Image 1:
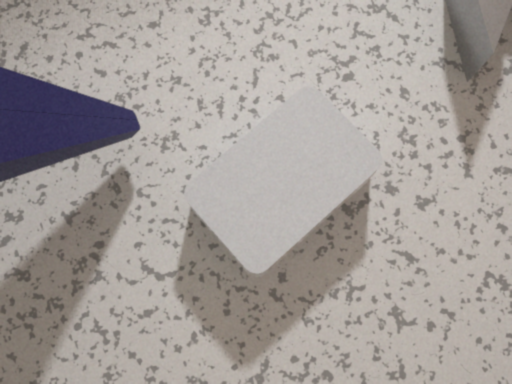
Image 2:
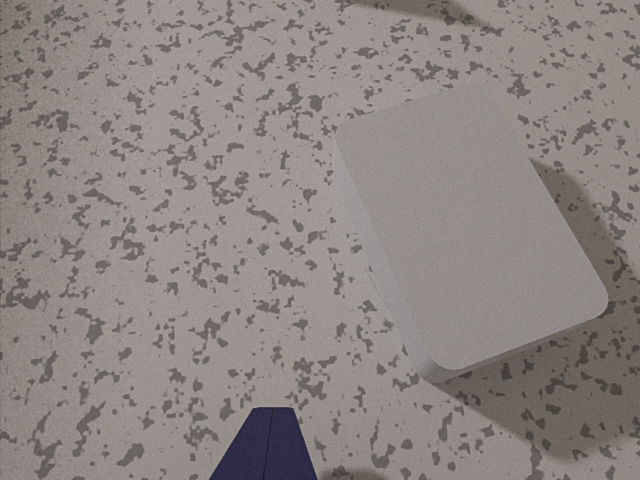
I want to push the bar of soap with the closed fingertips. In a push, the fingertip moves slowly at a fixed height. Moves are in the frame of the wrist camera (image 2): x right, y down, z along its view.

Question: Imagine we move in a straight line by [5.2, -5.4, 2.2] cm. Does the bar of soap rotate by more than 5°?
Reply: No
